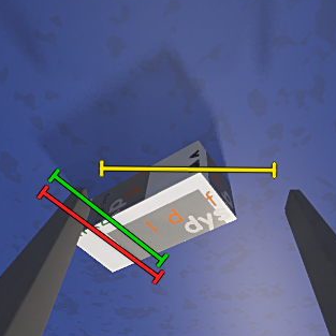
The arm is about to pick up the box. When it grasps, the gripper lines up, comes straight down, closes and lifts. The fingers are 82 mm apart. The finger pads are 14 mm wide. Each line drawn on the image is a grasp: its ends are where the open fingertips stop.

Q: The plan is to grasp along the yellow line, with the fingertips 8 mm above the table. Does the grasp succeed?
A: No.
